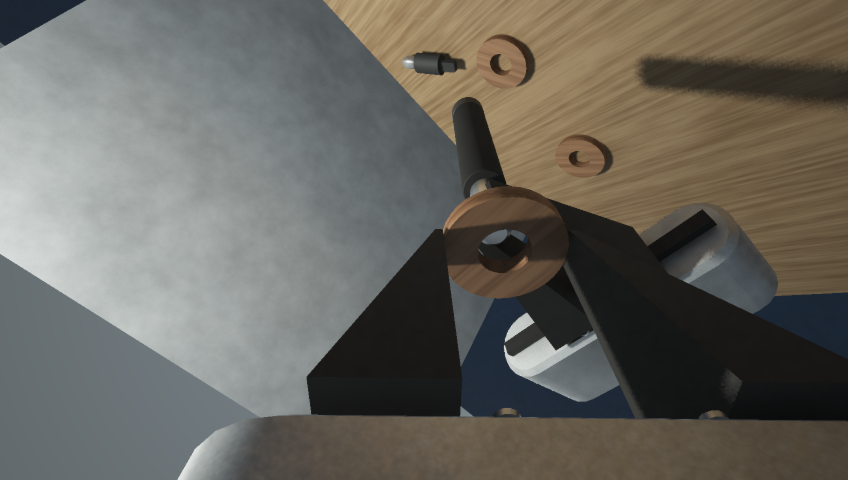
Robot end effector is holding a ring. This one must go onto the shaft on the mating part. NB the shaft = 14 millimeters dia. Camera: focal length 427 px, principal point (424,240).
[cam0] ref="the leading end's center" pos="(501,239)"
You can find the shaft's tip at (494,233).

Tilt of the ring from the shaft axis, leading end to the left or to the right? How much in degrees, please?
0°
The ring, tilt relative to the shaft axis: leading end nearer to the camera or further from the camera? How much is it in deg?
0°
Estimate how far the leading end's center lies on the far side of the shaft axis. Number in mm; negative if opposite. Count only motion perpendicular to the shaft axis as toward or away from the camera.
2.1
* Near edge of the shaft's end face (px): (492,223)
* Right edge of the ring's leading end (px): (562,225)
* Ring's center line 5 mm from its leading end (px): (503,246)
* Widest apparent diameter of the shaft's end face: 25 px
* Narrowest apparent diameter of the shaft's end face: 20 px
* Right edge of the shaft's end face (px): (506,231)
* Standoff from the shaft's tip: 1.8 mm
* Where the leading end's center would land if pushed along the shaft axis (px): (501,236)
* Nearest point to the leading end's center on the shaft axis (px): (495,236)
